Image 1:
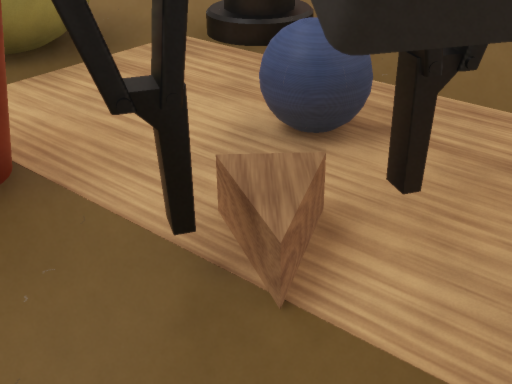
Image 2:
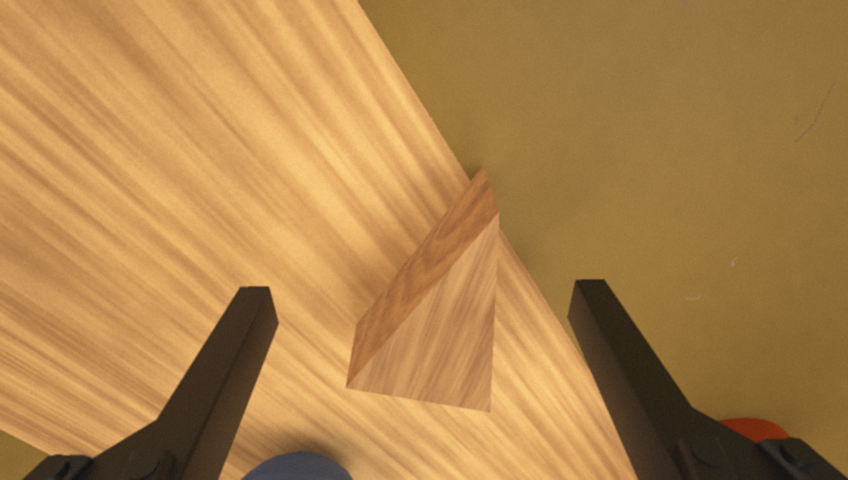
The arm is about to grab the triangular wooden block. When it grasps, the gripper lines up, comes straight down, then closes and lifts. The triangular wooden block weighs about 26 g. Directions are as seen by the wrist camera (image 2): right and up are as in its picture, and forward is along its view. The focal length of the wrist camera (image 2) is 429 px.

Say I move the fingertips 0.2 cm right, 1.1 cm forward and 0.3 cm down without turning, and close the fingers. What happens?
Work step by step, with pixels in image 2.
Open fingertips: (293, 311) and (565, 305)
Their height above the table: 1.5 cm
Way in: clear.
The fingers overlap it by 1.2 cm from their tips.
Width at the pads: 3.3 cm
Once gripped, the pads press on it about 20° from head-on.
Weight: about 26 g
Center of mass: (438, 316), 0.5 cm horizontally from the middle of where it's gripped
The pads can hold that.
Answer: It's held firmly, and lifts cleanly.

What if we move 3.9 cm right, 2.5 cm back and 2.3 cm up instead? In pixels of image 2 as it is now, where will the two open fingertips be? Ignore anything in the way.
(416, 219) and (790, 211)

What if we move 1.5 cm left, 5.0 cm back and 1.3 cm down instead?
(67, 439) and (584, 427)

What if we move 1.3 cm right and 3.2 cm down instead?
(323, 423) and (619, 416)

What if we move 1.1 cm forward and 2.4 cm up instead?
(287, 219) and (558, 213)

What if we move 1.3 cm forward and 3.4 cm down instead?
(289, 412) and (556, 406)
